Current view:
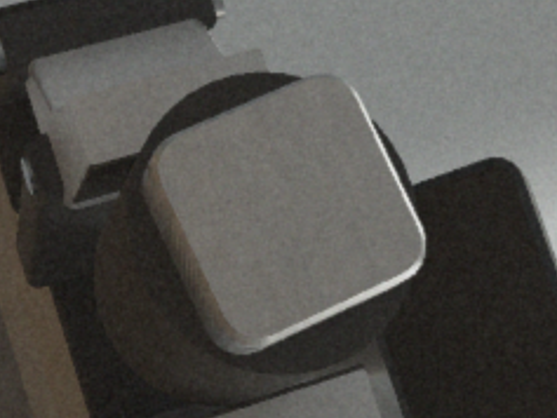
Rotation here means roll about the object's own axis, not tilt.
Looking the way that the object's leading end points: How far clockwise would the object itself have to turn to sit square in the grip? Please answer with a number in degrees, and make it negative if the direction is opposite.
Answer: -7.6
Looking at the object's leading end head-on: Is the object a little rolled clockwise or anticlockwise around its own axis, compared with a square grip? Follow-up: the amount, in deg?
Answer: Anticlockwise, 7.6°
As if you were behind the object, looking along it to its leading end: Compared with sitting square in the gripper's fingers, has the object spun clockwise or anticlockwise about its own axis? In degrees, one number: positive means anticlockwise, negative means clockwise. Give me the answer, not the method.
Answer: -7.6
